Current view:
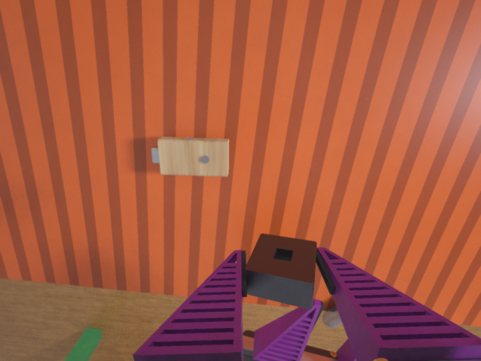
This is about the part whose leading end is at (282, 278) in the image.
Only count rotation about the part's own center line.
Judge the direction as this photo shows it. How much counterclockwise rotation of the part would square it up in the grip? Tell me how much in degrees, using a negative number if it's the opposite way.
+19
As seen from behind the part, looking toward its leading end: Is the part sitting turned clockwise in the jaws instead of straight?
yes
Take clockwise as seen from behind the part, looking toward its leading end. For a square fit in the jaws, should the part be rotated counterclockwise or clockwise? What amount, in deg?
counterclockwise, 19 degrees
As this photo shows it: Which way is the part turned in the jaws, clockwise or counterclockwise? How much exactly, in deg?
clockwise, 19 degrees
